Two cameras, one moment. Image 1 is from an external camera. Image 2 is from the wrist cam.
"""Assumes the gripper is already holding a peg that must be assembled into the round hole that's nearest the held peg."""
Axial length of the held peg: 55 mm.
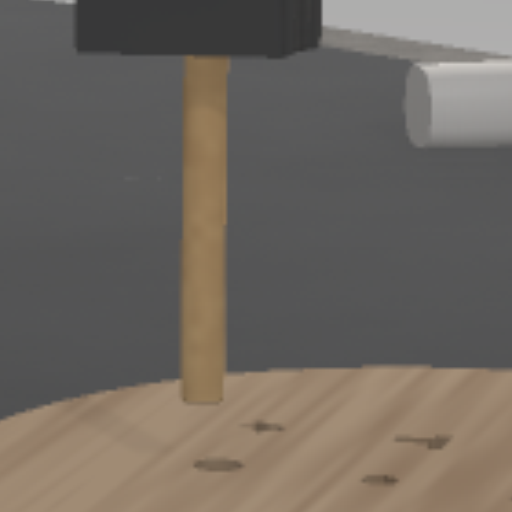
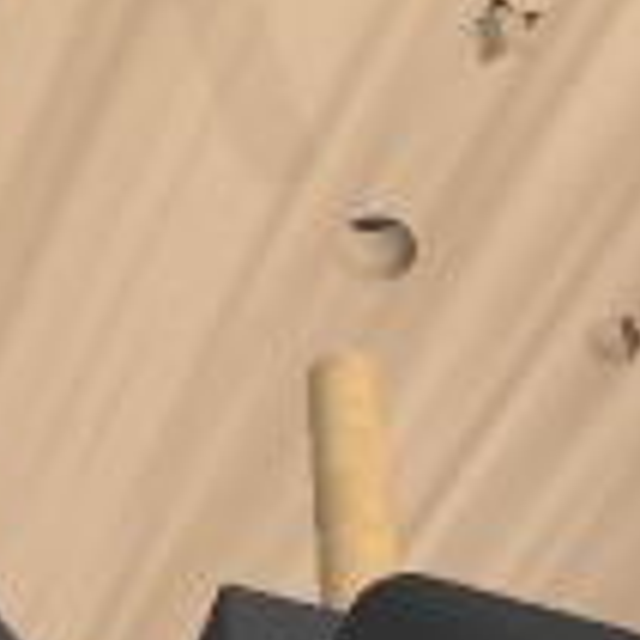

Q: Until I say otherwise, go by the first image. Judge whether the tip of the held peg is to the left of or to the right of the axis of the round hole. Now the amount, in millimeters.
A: 1.6 mm left
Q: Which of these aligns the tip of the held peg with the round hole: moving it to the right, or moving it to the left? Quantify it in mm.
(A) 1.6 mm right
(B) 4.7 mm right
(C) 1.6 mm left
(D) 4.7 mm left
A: A
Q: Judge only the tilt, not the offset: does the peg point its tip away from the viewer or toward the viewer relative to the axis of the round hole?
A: Toward
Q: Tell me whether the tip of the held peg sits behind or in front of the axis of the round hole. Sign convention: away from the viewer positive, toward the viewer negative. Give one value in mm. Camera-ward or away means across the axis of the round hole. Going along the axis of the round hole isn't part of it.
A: -4.0
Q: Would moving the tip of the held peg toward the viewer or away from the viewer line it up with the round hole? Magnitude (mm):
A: 4.0 mm away
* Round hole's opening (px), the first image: (217, 465)
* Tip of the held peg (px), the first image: (201, 401)
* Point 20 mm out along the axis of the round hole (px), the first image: (220, 258)
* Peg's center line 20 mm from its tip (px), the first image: (204, 188)
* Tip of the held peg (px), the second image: (342, 378)
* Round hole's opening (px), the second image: (375, 250)
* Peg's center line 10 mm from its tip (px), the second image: (352, 485)
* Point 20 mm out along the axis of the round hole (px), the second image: (393, 482)
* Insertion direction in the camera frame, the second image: [0.01, -0.78, 0.62]
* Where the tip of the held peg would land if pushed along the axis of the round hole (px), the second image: (338, 302)
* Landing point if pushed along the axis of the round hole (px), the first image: (201, 475)
